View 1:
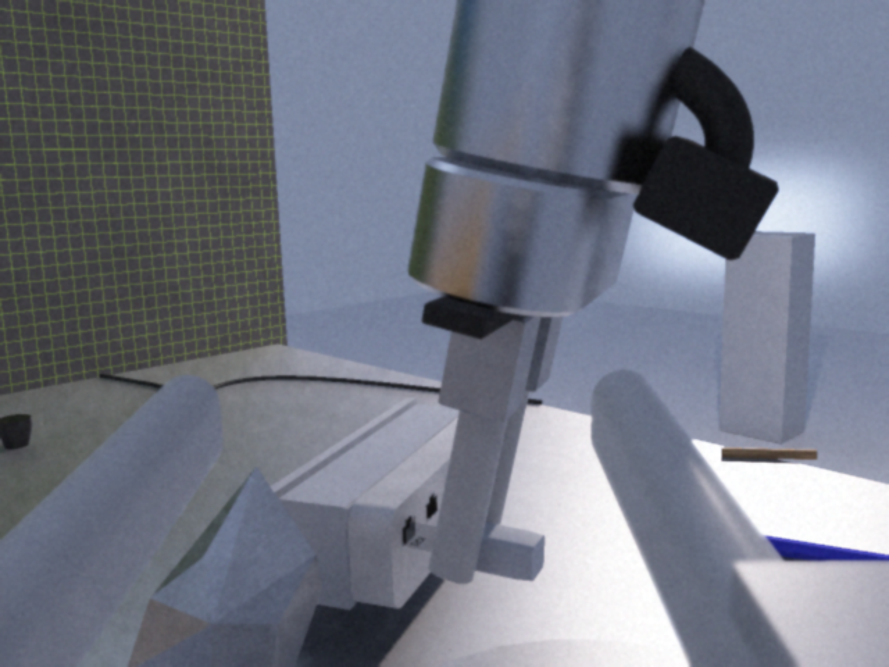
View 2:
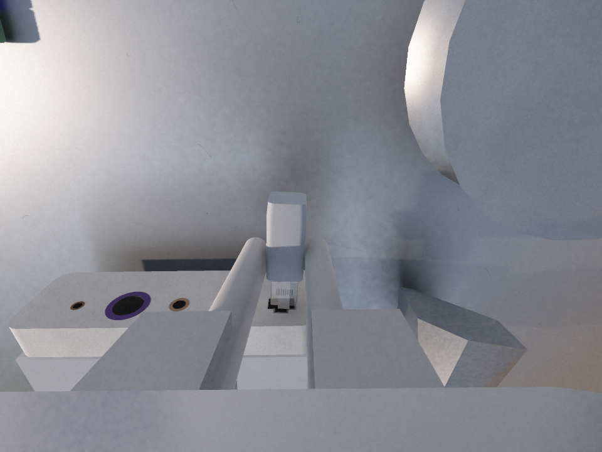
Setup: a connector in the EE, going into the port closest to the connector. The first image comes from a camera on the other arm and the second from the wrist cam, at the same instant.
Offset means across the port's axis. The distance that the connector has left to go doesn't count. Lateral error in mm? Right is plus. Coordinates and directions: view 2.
1 mm
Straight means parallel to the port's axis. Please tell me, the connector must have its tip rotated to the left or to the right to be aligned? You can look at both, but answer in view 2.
To the right.
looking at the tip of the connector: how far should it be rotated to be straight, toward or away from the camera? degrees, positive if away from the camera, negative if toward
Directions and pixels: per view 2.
+2°
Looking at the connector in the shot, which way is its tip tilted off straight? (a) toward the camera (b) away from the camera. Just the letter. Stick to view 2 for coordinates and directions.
a
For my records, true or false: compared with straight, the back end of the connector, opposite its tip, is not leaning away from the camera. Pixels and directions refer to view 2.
False
